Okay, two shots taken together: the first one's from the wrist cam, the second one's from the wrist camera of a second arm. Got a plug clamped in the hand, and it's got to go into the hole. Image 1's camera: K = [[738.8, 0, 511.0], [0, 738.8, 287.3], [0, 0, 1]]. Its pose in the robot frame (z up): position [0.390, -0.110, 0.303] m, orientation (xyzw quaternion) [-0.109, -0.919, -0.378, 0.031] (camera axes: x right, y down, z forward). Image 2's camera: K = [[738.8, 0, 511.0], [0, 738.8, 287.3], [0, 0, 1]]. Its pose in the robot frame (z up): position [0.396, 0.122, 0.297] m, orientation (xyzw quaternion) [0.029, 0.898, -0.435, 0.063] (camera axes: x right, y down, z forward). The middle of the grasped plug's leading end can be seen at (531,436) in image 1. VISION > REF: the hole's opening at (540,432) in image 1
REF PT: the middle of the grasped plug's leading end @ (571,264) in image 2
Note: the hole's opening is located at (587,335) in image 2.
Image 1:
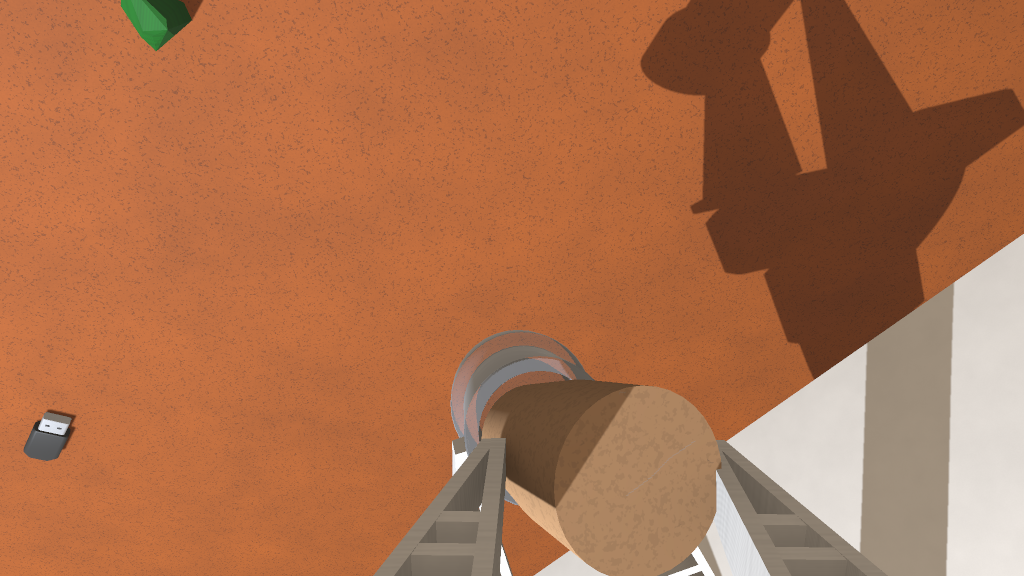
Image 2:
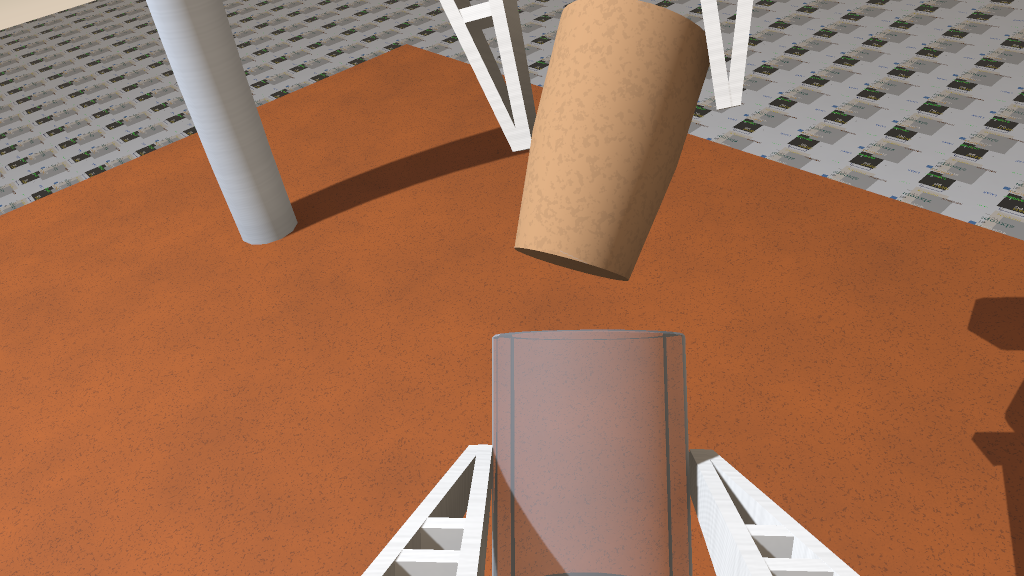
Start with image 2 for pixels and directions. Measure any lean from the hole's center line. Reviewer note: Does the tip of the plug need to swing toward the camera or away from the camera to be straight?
The tip needs to swing 4° toward the camera.
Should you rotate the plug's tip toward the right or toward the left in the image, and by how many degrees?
Toward the right, 17°
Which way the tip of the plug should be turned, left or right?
It should be turned to the right.
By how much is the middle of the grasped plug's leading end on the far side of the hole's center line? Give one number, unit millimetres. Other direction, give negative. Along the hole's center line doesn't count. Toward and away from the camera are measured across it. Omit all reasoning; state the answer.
2
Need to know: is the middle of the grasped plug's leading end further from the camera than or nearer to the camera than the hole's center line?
further
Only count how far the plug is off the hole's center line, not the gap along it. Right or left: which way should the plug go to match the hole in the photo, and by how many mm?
Right, 3 mm
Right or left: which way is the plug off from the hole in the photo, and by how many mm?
Left, 3 mm
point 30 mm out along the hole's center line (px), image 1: (557,460)
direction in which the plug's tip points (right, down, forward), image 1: [-0.35, 0.04, 0.94]
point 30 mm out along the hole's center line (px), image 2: (584,167)
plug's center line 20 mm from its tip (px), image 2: (601,157)
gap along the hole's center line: 13 mm
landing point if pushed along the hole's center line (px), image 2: (572,336)
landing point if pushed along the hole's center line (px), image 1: (526,426)
